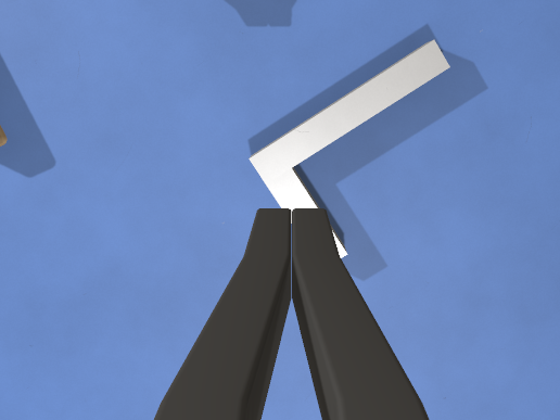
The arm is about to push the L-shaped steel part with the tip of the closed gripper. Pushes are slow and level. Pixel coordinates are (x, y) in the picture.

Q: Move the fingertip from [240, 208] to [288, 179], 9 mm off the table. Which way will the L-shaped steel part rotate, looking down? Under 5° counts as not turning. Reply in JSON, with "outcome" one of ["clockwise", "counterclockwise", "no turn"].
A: {"outcome": "no turn"}
